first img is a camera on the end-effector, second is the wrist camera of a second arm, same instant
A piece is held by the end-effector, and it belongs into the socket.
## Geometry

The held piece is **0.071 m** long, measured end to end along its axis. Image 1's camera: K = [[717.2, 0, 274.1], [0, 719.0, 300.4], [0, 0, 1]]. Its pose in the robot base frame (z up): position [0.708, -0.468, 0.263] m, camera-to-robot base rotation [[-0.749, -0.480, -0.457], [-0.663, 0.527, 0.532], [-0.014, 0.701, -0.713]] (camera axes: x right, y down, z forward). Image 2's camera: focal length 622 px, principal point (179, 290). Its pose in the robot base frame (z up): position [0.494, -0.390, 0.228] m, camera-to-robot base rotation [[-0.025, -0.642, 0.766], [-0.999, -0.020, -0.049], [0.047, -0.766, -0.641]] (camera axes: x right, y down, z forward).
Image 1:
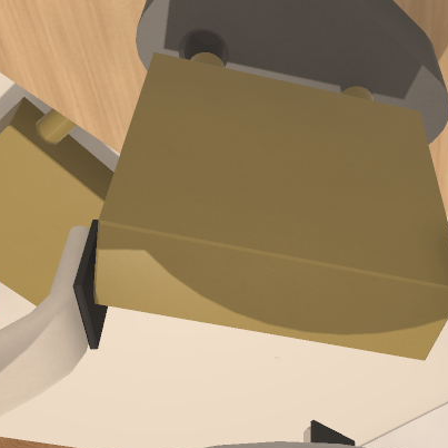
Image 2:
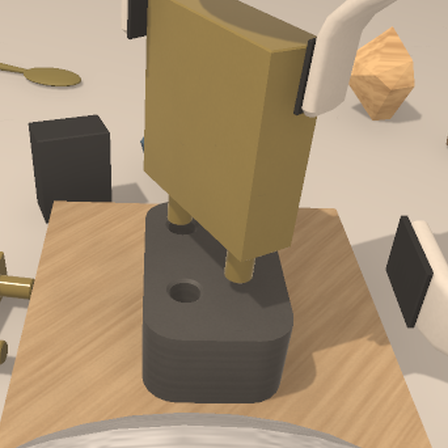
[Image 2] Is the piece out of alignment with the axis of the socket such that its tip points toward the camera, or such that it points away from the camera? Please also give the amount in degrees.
Toward, 1°

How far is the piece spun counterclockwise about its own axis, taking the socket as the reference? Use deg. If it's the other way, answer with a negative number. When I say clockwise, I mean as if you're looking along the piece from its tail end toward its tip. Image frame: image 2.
29

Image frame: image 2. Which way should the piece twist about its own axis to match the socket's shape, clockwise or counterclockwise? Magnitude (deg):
Clockwise, 29°

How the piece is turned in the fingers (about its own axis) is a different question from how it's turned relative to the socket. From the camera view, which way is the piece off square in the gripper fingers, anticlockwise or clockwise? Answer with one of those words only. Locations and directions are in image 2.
clockwise

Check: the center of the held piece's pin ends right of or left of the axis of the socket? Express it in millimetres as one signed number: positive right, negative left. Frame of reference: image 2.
7

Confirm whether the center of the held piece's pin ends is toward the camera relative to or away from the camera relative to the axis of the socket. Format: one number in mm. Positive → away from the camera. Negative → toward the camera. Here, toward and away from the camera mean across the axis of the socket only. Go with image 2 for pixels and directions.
1

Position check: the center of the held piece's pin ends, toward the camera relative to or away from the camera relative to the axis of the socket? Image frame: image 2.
Away
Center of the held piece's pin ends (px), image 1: (282, 85)
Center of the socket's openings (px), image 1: (261, 99)
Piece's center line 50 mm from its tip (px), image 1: (277, 218)
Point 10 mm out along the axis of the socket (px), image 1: (260, 121)
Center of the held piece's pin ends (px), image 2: (207, 246)
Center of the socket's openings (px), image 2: (183, 255)
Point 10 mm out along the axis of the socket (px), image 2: (185, 229)
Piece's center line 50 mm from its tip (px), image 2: (222, 93)
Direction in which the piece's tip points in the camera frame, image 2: [-0.06, 0.78, 0.63]
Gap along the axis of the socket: 4 mm
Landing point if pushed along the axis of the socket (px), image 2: (206, 255)
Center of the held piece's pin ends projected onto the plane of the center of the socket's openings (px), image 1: (282, 77)

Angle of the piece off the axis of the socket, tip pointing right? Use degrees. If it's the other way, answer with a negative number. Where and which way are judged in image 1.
0

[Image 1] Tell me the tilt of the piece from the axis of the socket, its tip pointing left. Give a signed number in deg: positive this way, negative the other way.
0
